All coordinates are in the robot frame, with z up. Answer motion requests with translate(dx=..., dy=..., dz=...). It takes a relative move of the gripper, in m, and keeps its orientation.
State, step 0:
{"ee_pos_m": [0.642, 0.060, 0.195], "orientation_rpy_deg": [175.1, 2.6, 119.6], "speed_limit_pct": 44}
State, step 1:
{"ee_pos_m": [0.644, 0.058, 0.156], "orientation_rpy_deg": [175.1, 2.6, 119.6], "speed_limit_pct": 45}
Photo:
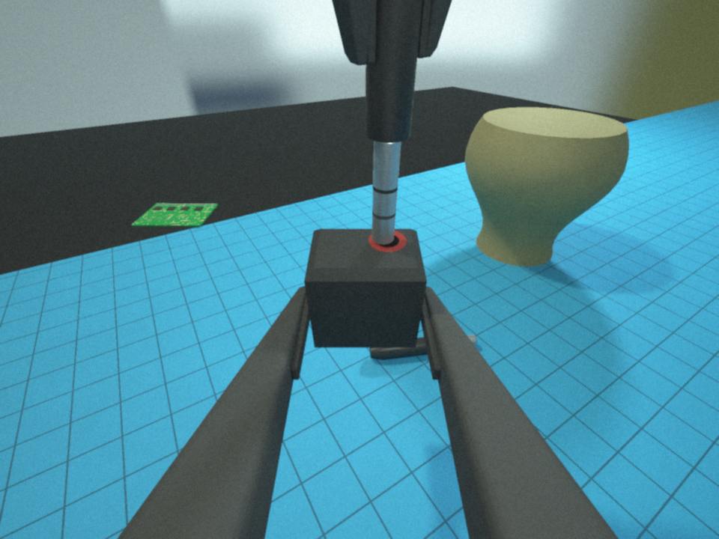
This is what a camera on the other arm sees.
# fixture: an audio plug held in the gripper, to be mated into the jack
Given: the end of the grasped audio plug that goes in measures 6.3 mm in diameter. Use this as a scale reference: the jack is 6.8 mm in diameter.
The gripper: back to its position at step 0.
translate(dx=-0.002, dy=0.002, dz=0.039)
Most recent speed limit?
45%
